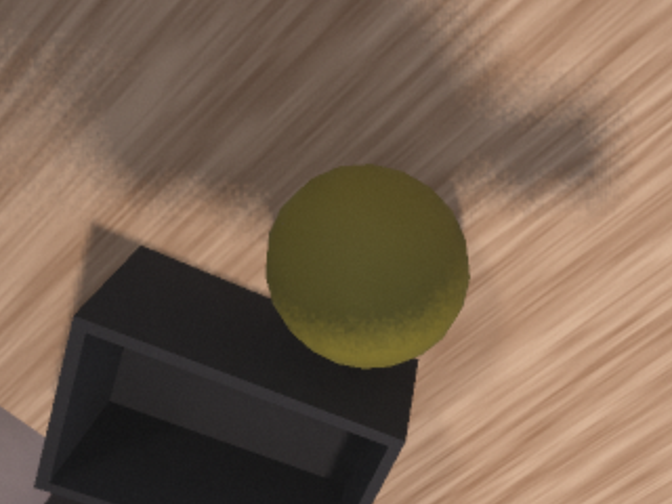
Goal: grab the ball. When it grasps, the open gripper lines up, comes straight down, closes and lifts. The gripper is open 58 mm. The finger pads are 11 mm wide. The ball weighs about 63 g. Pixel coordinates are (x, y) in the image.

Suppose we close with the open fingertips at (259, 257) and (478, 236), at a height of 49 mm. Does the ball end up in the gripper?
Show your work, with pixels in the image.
Way in: clear.
The fingers overlap it by 8 mm from their tips.
They meet a corner or a slope.
That's too steep for friction to hold.
Answer: No
